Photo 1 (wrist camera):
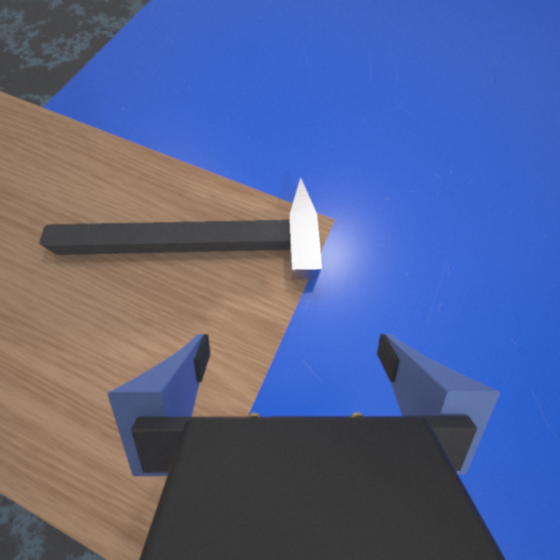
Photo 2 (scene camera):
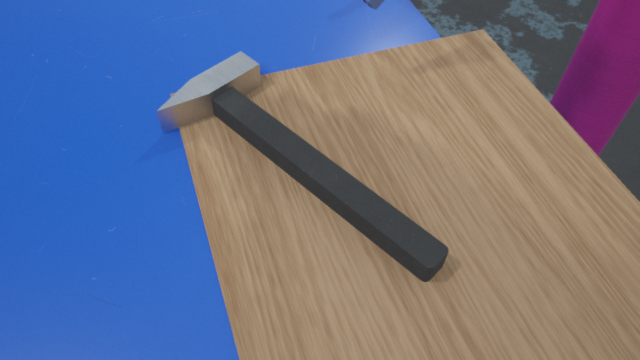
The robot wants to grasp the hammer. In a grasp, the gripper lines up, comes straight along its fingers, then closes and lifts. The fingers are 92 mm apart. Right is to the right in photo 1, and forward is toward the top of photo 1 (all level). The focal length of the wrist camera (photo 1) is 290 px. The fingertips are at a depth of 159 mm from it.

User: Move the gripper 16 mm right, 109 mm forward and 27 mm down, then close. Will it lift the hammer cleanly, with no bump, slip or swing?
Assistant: No.

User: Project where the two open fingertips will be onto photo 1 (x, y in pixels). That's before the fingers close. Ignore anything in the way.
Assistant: [250, 206] and [369, 206]
